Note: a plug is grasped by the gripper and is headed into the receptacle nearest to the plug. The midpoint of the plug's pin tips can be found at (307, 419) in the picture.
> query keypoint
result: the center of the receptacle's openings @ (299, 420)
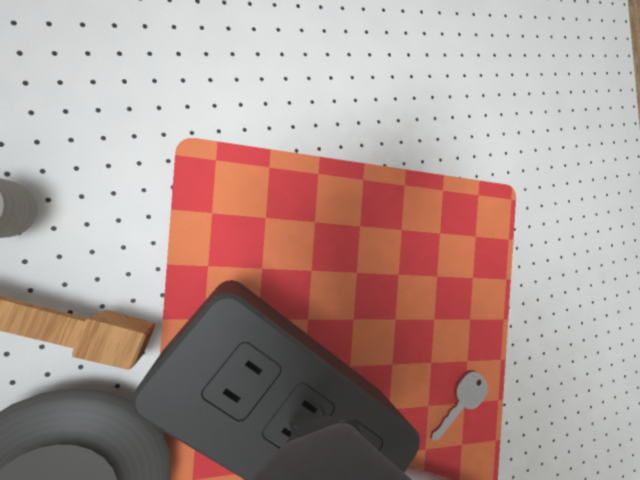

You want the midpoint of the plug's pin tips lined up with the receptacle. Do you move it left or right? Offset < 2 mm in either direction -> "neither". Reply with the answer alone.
Left

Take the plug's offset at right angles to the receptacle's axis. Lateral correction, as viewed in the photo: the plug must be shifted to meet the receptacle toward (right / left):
Left

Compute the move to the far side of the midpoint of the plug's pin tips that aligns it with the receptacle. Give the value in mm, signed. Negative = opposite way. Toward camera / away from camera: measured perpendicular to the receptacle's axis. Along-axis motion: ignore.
0.6

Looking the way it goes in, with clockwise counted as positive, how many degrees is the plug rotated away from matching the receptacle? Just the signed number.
+32

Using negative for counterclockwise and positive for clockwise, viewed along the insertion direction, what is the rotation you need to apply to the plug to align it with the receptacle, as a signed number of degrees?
-32°

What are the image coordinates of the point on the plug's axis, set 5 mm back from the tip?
(310, 427)

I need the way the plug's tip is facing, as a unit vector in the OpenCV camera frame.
[-0.24, 0.04, 0.97]

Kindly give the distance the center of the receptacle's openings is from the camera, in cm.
13.9 cm

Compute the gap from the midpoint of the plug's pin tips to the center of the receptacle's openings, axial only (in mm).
2.8 mm
